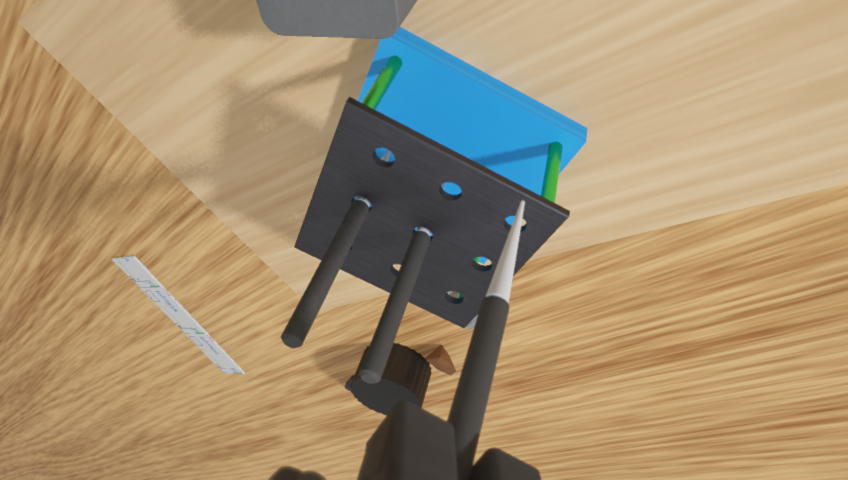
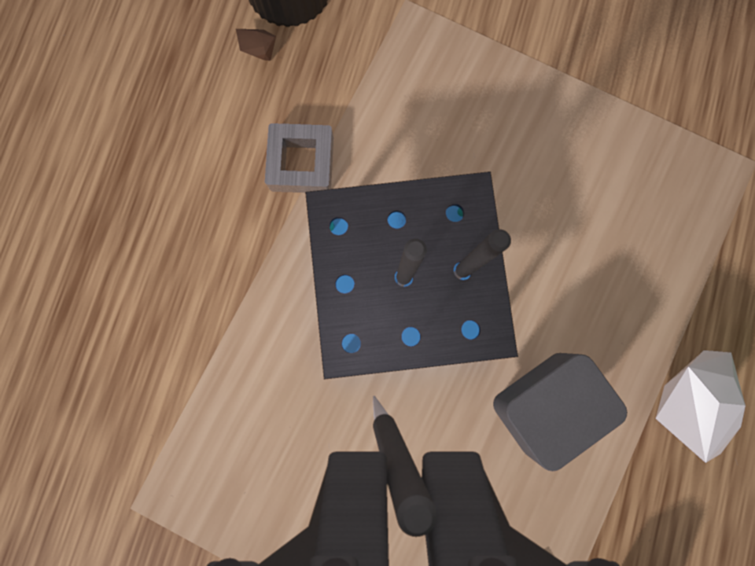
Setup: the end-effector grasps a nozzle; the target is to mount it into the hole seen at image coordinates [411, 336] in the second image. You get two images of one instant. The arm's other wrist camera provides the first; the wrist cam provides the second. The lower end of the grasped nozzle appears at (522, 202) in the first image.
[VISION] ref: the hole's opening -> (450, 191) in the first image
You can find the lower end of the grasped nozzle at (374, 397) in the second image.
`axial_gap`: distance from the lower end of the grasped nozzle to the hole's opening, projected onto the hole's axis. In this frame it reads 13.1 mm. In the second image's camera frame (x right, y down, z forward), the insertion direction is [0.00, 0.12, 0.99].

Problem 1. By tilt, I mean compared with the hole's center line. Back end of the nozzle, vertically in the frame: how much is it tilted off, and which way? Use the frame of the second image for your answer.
4°, down

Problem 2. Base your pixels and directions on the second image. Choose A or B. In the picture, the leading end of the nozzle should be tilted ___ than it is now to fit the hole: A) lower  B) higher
A

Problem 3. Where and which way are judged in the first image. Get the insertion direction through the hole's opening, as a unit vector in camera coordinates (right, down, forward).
[0.25, -0.69, 0.68]

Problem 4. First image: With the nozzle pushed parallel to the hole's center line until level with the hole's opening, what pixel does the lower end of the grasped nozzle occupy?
(528, 173)

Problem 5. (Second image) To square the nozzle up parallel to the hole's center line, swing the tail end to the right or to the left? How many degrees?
left, 4°

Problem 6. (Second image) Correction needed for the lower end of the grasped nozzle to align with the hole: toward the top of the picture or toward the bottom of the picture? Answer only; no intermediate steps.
up

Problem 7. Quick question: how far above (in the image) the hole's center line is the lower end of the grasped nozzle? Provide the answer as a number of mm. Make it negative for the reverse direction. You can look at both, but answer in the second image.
-21.8

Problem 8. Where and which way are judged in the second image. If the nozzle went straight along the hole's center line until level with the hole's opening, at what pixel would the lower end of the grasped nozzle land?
(374, 393)

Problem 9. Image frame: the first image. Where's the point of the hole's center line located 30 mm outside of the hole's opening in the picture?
(427, 258)

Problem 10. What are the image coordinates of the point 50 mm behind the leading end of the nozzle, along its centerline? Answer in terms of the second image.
(387, 433)

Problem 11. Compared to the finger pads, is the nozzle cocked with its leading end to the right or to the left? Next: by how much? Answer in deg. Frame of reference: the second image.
left, 4°

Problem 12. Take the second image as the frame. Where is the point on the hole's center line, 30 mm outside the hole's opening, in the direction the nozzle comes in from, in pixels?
(417, 335)

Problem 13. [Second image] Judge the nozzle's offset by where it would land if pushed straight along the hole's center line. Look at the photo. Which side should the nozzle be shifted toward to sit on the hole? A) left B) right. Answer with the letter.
B

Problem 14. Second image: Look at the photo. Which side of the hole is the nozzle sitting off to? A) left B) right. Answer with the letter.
A

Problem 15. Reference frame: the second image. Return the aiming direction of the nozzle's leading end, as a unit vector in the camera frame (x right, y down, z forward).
[-0.07, 0.05, 1.00]

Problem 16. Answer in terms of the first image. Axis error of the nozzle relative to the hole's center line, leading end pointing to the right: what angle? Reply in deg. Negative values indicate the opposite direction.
+2

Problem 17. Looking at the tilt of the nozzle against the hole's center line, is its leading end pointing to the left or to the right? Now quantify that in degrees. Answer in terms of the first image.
right, 2°
